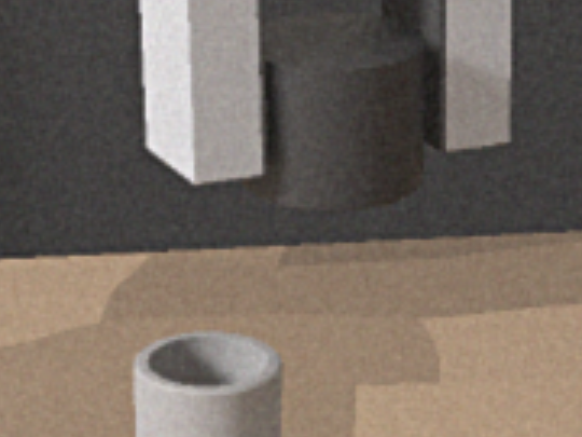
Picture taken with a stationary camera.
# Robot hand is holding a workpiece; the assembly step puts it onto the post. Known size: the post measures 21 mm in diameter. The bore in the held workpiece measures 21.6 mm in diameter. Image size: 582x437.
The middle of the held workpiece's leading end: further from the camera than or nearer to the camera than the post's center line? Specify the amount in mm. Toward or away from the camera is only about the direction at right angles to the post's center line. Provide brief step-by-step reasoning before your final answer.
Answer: Leading end at (331, 179), post at (208, 360)
Gap along the axis ≈ 25.4 mm
Pushed straight on, it lands at (328, 345)
Its miss has a component of 15.3 px further from the camera
Scale that way ≈ 2.91 px/mm
Offset = 15.3 / 2.91 = 5.3 mm
So: 5.3 mm further
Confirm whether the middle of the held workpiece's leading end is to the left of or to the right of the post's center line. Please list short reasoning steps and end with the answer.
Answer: Leading end at (331, 179), post at (208, 360)
Gap along the axis ≈ 25.4 mm
Pushed straight on, it lands at (328, 345)
Its miss has a component of 120.5 px to the right
Scale that way ≈ 7.01 px/mm
Offset = 120.5 / 7.01 = 17.2 mm
So: Right
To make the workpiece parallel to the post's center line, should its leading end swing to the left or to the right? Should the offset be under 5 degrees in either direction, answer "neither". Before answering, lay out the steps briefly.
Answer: Leading end at (331, 179)
10 mm back along its center line: (332, 110)
If it were straight, that would be at (332, 110)
The difference has a component of 0.2 px to the left
At about 7.29 px/mm, that's 0.2 / 7.29 = 0.0 mm
Its back end leans asin(0.0 / 10) = 0° that way
So: neither
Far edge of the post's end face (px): (209, 331)
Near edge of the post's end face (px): (206, 391)
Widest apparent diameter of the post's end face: 141 px
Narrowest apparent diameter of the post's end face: 59 px
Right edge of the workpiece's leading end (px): (422, 179)
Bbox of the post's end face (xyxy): [137, 332, 278, 391]
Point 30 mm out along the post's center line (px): (206, 161)
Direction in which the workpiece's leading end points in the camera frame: [0.01, 0.90, 0.44]
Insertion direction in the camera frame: [0.01, 0.90, 0.44]
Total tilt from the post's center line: 0 degrees
